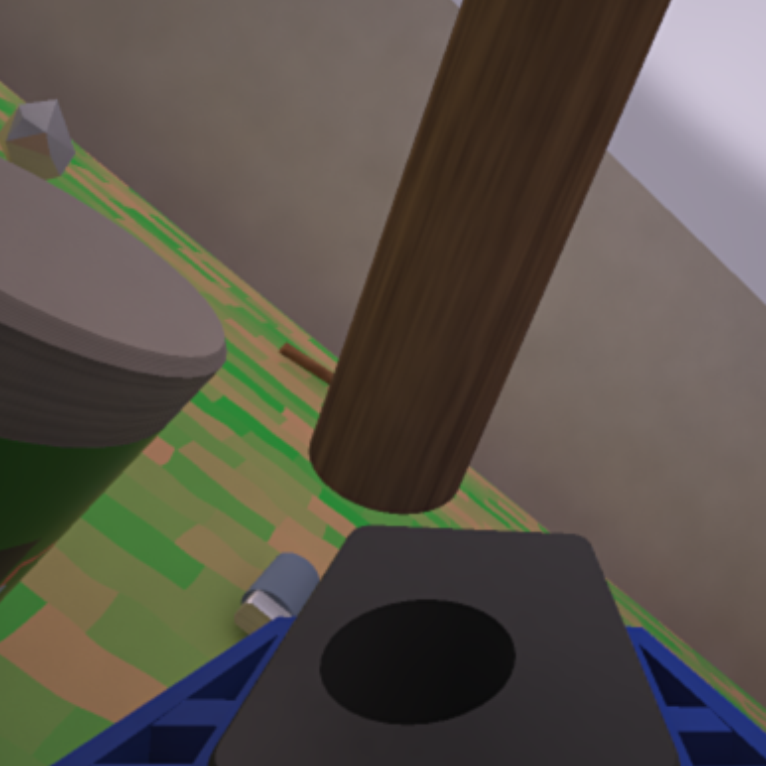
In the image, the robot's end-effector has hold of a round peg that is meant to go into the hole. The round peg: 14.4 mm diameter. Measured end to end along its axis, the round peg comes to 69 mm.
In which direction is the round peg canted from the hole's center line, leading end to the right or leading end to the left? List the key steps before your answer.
Leading end at x=388, y=458
30 mm back along its center line: x=507, y=156
If it were straight, that would be at x=417, y=145
The difference has a component of 85.9 px to the right
At about 11.43 px/mm, that's 85.9 / 11.43 = 7.5 mm
Its rear end leans asin(7.5 / 30) = 14° that way, so its leading end points to the left
So: Left
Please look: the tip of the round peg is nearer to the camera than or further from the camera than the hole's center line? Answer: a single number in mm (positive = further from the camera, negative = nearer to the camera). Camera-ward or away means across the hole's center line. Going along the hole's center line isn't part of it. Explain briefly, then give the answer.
Leading end at x=388, y=458, hole at x=421, y=651
Gap along the axis ≈ 15.4 mm
Pushed straight in, it lands at x=373, y=624
Its miss has a component of 29.4 px further from the camera
Scale that way ≈ 6.86 px/mm
Offset = 29.4 / 6.86 = 4.3 mm
So: 4.3
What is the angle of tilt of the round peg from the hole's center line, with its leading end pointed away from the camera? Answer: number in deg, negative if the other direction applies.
20
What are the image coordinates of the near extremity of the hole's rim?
x=420, y=724
